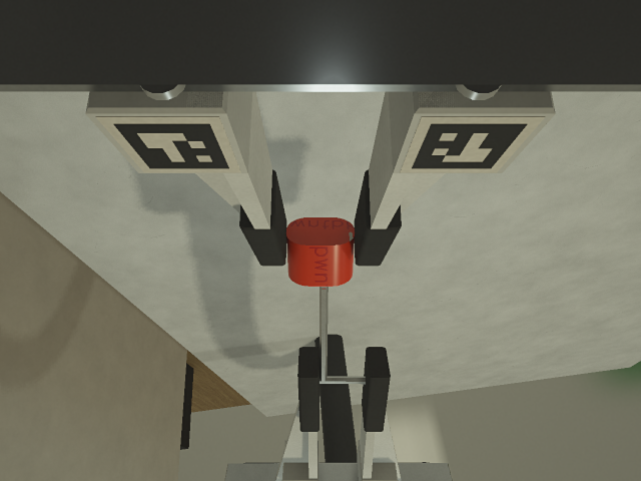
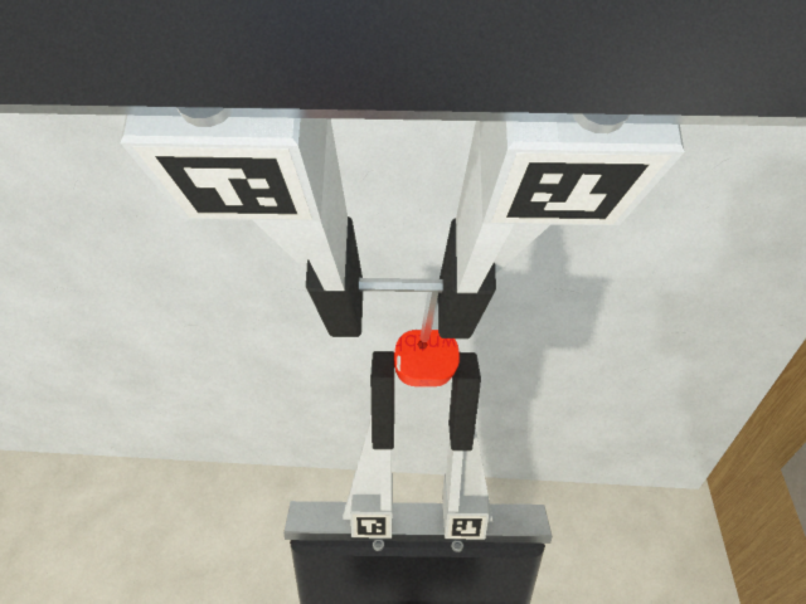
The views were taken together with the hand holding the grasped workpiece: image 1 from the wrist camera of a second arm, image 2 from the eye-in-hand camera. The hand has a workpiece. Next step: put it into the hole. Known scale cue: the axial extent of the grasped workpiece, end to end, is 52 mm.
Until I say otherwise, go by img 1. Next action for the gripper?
It's lined up and straight, so guide it straight in.

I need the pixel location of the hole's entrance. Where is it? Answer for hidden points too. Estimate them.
(324, 265)

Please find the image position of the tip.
(323, 286)

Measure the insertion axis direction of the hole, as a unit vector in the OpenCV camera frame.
[0.00, -0.84, -0.54]

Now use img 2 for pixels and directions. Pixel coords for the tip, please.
(424, 338)

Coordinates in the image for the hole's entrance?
(422, 344)

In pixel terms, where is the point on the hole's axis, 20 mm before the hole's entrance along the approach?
(425, 329)

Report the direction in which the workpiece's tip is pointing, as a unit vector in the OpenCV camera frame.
[-0.01, 0.31, 0.95]

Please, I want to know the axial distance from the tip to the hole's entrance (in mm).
9.0 mm

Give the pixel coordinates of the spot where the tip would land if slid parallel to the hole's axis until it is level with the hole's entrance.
(423, 344)

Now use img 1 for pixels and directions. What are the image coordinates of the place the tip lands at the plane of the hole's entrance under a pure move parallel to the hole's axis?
(324, 265)
